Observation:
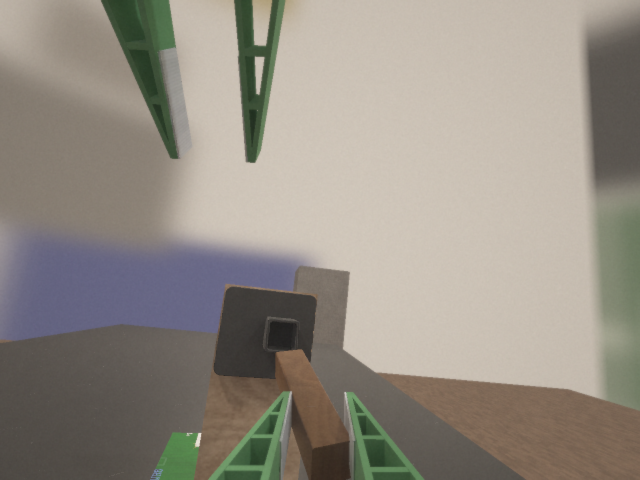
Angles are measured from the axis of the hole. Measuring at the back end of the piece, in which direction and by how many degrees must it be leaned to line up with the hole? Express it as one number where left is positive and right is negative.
+6°
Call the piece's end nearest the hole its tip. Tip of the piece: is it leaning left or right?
Left.
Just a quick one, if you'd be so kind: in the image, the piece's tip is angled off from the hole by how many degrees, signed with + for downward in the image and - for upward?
-17°
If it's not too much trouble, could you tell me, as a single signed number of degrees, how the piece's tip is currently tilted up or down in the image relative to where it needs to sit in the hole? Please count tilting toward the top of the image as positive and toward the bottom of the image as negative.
+17°
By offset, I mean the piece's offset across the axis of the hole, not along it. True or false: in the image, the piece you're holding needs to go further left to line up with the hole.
True
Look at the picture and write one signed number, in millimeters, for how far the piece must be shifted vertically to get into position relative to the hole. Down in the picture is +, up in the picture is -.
-11.8 mm
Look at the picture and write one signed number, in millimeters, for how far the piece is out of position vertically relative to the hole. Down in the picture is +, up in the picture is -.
+11.8 mm
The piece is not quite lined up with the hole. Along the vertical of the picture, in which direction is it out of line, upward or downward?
Downward
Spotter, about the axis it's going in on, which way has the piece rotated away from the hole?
Counterclockwise
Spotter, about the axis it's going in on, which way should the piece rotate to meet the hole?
Clockwise
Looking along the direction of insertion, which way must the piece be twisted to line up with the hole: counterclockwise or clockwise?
clockwise
